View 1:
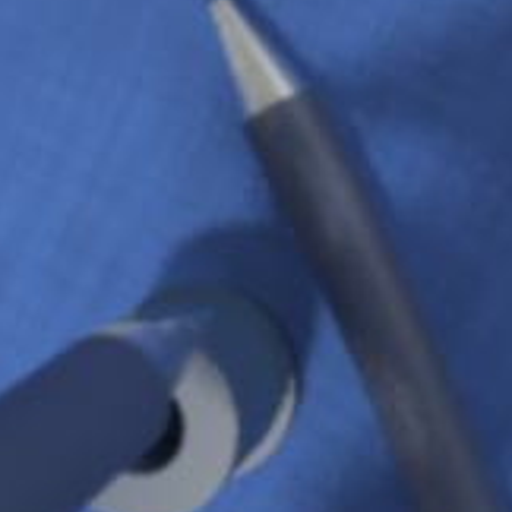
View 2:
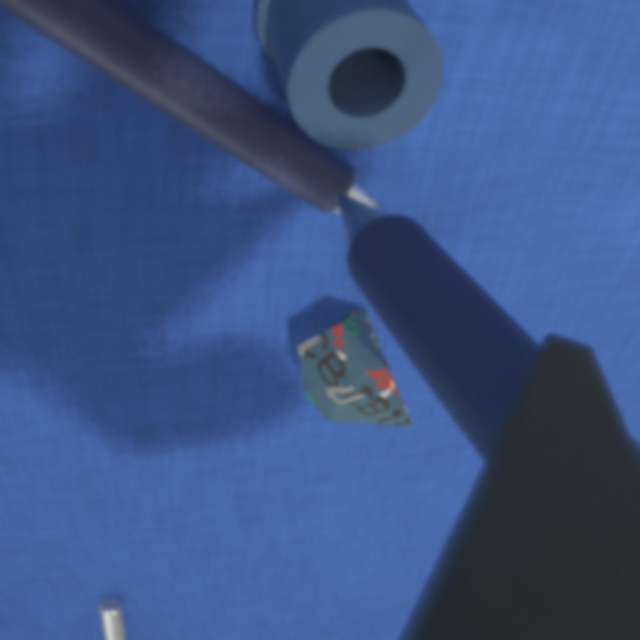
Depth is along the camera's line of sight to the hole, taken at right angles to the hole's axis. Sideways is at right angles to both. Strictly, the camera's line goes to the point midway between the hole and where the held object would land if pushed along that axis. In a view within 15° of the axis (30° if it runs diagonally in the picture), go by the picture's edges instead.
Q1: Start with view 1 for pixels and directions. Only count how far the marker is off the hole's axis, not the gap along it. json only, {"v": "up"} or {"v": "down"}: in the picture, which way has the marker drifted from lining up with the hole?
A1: {"v": "up"}

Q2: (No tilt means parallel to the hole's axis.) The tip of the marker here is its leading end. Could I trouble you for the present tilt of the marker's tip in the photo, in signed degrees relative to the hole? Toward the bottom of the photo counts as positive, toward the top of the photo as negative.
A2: -6°

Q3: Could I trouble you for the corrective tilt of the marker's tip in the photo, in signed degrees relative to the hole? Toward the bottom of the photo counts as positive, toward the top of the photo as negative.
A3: +6°

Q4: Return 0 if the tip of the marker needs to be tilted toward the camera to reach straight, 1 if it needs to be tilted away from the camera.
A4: 1

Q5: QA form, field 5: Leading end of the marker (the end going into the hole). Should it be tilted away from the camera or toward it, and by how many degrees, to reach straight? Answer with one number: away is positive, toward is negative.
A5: 15°

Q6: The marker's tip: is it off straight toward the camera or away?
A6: Toward, by 15°.

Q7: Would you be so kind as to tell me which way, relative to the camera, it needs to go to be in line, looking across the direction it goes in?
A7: Away from the camera
